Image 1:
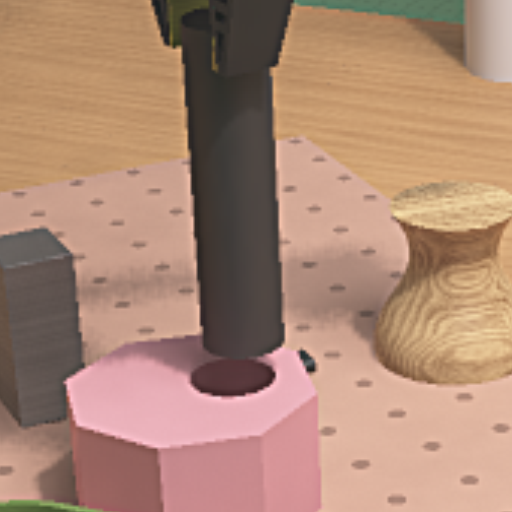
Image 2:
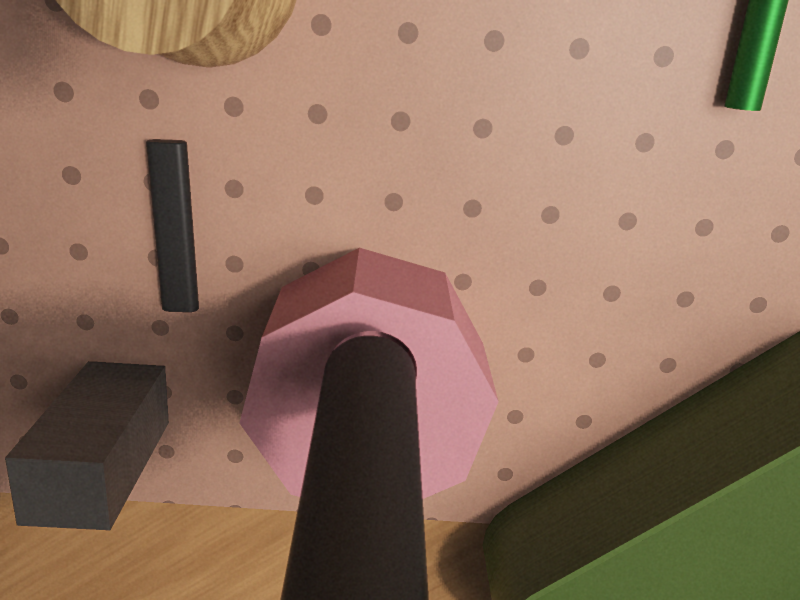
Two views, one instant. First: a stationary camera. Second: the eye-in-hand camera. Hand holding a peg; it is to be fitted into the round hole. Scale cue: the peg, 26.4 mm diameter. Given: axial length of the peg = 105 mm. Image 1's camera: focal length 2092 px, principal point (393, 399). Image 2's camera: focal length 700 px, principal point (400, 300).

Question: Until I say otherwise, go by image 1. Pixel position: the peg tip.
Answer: (243, 340)

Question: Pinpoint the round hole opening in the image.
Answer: (232, 377)

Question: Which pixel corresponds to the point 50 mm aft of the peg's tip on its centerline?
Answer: (234, 193)

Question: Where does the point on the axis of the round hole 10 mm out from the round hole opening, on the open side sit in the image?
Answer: (230, 349)

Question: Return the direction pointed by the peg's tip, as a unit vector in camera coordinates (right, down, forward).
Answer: [0.02, 0.89, 0.46]

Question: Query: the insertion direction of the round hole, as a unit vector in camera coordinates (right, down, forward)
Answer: [0.02, 0.89, 0.46]

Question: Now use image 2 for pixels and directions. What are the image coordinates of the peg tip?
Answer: (369, 376)

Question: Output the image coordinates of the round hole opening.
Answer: (372, 371)

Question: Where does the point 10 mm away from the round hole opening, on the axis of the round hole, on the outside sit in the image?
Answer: (371, 388)

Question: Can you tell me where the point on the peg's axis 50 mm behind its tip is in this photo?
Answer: (362, 485)

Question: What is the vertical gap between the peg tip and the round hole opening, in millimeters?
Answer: 12 mm

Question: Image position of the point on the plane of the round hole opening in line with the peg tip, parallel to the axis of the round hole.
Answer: (370, 358)

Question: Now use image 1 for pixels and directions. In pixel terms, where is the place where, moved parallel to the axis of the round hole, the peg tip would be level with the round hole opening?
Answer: (245, 373)

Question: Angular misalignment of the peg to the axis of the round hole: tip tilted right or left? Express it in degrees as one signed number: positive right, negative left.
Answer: 0

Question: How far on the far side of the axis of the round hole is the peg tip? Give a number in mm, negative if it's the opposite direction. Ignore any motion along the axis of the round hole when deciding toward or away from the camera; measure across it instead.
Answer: 2

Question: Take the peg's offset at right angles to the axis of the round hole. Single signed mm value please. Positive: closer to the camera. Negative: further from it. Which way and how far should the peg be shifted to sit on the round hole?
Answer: 2

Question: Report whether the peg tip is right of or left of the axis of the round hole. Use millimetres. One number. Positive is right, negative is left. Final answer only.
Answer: 4

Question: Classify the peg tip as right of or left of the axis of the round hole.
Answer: right
